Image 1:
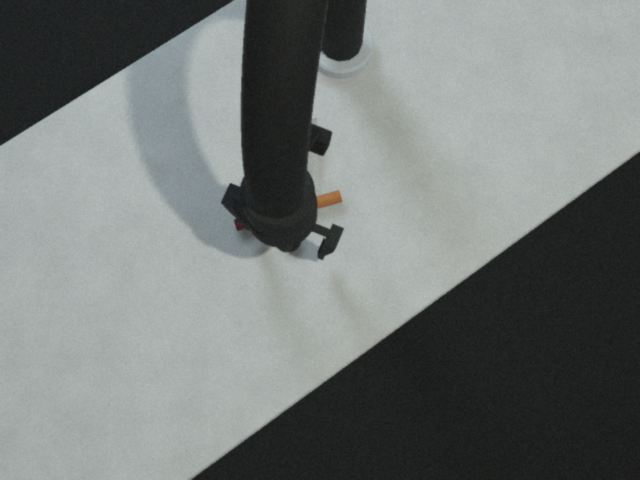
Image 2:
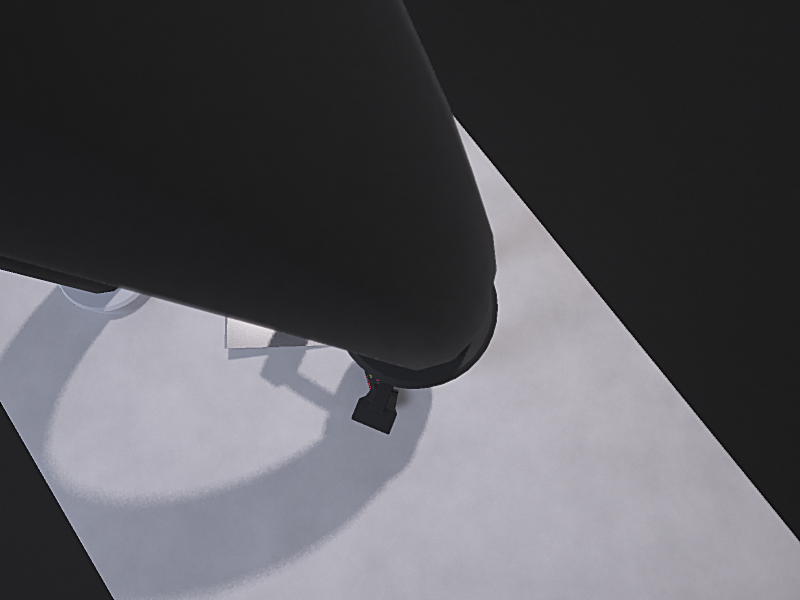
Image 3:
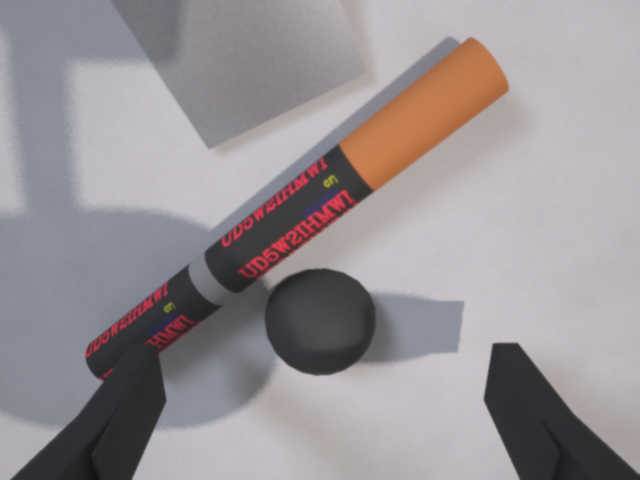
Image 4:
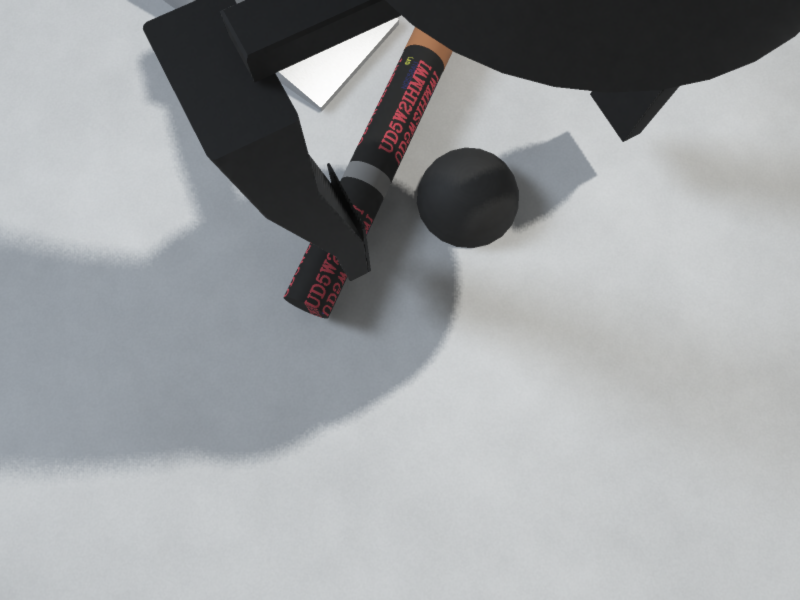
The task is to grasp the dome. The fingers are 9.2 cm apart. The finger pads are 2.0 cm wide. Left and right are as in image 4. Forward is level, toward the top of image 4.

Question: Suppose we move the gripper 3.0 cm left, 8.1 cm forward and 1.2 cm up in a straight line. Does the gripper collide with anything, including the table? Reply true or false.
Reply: false
